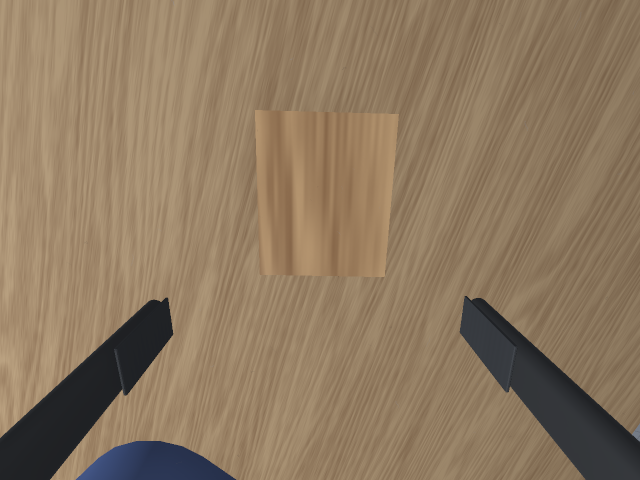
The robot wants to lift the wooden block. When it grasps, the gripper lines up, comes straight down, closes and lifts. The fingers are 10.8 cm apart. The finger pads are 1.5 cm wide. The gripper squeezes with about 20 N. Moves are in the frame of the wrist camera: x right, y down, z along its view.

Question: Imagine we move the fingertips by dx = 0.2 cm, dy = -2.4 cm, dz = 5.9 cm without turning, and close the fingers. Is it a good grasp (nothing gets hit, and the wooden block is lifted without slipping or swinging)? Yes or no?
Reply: Yes

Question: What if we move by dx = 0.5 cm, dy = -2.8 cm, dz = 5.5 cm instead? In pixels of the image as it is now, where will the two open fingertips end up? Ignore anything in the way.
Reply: (227, 239) and (426, 238)

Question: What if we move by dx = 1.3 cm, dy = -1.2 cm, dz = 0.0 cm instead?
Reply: (206, 283) and (497, 281)

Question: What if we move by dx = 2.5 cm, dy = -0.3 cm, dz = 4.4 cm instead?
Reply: (260, 290) and (472, 289)

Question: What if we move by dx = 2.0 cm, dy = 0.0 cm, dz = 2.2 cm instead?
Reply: (239, 304) and (485, 303)

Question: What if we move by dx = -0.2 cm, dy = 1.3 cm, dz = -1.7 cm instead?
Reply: (138, 371) and (477, 368)

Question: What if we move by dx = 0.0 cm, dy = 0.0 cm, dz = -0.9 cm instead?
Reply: (158, 322) and (473, 320)

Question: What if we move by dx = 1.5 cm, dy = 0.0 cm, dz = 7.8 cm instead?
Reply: (254, 285) and (429, 284)

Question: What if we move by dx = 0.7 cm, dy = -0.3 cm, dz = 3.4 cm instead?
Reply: (219, 293) and (445, 292)
